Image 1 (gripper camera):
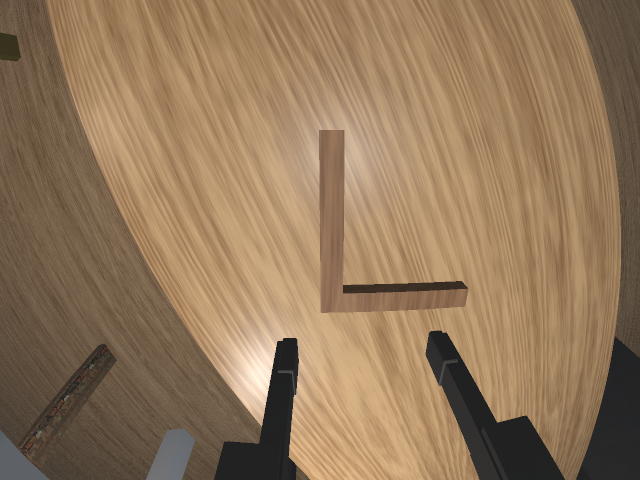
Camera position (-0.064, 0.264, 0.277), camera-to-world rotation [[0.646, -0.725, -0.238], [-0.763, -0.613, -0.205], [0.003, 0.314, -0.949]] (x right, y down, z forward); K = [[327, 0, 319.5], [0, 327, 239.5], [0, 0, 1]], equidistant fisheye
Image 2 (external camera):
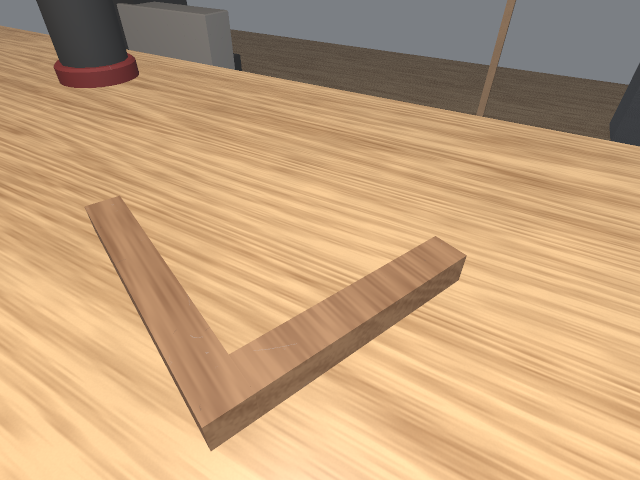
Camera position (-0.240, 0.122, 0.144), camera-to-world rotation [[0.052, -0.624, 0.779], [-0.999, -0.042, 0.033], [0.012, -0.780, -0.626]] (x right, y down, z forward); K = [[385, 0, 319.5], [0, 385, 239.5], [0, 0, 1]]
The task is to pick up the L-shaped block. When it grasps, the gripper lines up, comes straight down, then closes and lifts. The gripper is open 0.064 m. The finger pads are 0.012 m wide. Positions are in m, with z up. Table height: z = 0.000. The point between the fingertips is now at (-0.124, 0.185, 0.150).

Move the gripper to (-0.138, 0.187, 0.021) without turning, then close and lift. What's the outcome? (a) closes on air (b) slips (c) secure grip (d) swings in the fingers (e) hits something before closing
a

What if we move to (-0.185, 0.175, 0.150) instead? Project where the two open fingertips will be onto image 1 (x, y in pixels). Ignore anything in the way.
(246, 416) and (356, 416)

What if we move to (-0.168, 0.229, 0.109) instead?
(202, 312) and (304, 313)
